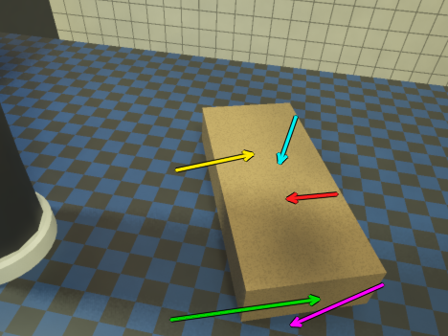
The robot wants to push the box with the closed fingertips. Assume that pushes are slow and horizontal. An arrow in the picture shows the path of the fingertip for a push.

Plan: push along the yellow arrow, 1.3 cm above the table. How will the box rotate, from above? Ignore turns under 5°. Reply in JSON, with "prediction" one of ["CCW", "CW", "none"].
{"prediction": "CW"}
